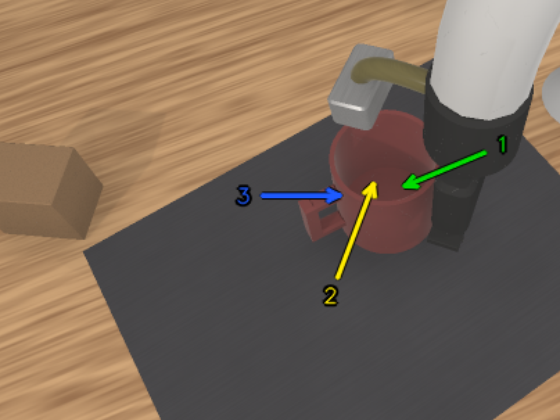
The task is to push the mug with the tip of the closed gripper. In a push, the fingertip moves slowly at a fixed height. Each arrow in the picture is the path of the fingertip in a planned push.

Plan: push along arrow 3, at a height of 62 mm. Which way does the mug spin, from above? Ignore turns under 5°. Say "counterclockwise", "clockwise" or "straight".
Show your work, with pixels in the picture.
The push goes from (262, 195) to (339, 195).
In the picture, it goes mostly right.
The center of mass is at (379, 191). Projected to the push's height, it's at (378, 172).
The push's line passes below the center of mass.
Pushing right, below the center of mass, turns it counterclockwise.
Answer: counterclockwise
